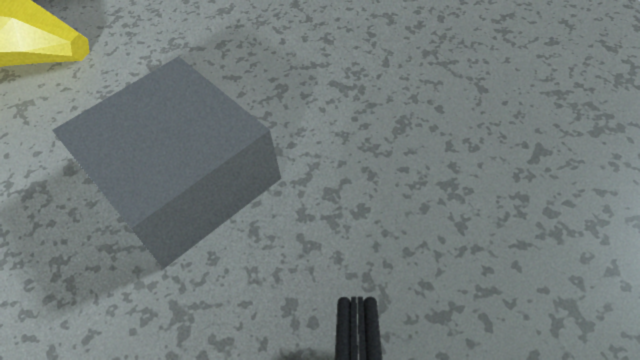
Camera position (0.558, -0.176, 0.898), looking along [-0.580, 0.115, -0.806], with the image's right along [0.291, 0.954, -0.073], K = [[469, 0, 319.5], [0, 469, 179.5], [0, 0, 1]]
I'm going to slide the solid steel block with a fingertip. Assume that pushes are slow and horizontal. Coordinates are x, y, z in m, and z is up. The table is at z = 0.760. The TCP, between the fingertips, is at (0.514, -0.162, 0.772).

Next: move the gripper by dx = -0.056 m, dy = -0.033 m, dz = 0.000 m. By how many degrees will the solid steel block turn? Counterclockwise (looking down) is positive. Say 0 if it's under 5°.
0

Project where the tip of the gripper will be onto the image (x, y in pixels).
(208, 187)

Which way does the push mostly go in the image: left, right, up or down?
left

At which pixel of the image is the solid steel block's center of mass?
(171, 155)

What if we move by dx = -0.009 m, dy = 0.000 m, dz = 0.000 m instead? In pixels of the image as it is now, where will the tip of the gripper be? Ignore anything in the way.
(346, 283)

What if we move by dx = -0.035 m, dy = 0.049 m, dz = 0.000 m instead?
(462, 167)

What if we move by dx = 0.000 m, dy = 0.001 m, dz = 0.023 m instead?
(362, 273)
